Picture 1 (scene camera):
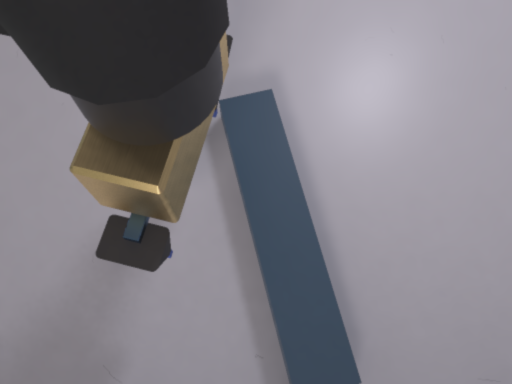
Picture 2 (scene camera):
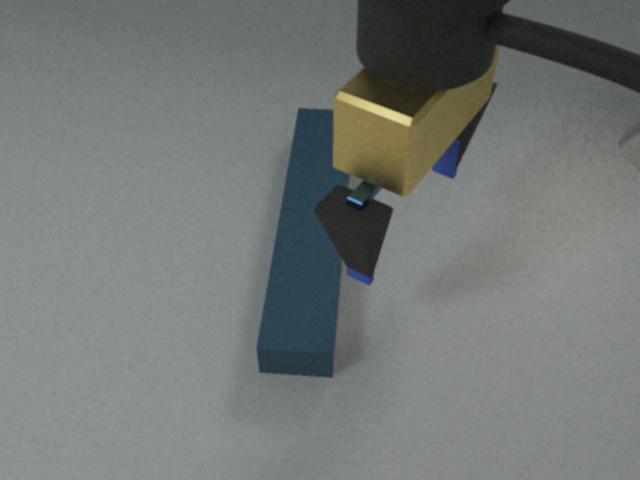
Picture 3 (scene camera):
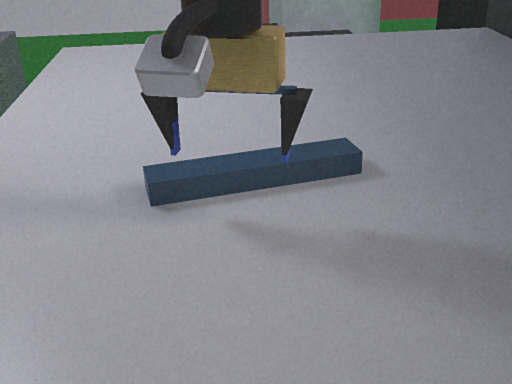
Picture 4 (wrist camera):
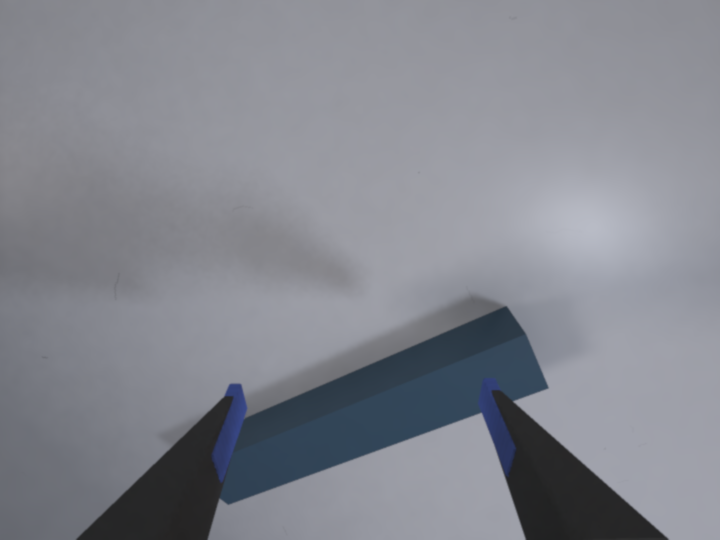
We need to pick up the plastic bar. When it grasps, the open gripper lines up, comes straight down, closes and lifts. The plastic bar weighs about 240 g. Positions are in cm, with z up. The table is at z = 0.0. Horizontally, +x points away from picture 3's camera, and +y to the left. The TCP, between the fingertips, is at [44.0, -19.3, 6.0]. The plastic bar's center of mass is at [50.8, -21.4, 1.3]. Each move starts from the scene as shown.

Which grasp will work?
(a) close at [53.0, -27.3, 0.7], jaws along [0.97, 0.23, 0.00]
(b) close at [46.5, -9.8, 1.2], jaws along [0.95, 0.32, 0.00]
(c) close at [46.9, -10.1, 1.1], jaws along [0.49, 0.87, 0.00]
(a)

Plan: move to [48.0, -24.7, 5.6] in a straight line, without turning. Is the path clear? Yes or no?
Yes

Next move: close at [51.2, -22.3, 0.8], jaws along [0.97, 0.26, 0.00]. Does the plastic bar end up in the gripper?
Yes

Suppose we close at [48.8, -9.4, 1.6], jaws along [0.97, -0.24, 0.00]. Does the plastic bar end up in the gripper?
No.

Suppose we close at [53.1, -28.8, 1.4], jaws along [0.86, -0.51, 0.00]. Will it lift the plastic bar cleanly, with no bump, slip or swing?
No.

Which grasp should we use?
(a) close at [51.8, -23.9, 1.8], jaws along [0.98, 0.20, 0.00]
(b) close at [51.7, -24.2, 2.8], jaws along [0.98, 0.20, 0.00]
(a)

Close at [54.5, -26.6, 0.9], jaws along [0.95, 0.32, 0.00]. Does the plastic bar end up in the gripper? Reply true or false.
true

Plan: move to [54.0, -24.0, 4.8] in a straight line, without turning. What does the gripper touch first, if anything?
Nothing

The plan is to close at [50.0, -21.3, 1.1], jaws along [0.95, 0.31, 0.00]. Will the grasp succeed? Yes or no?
Yes

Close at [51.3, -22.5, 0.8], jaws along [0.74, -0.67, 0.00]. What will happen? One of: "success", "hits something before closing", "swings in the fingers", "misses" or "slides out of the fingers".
hits something before closing
